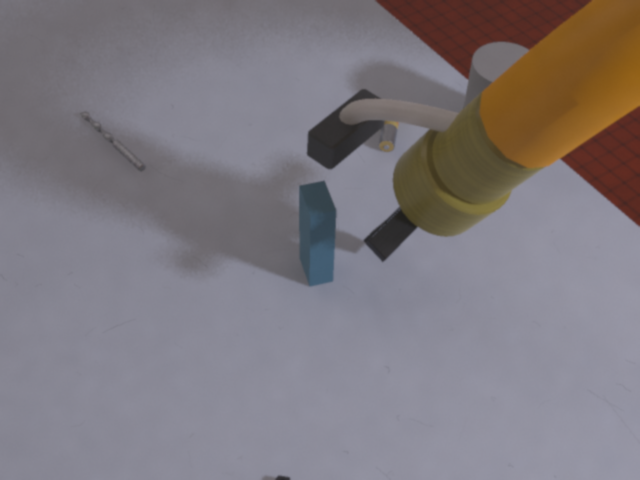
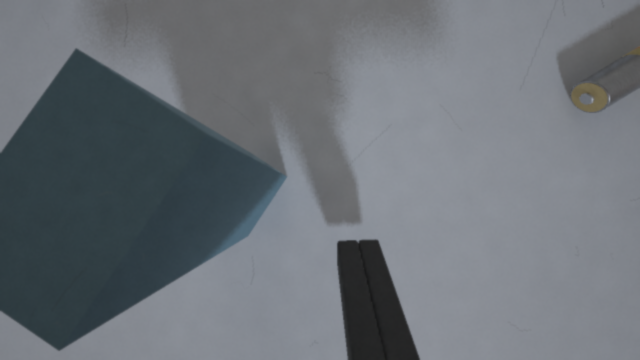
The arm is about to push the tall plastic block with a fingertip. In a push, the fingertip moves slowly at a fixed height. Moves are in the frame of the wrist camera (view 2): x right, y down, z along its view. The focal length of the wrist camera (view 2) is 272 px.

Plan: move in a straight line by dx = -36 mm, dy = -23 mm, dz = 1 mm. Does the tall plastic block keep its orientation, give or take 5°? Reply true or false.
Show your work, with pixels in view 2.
The push goes from (357, 253) to (260, 192).
In view 2, it goes mostly left.
The center of mass is at (209, 194). Projected to the push's height, it's at (240, 194).
The push's line passes above the center of mass.
Pushing left, above the center of mass, turns it counterclockwise.
Answer: false
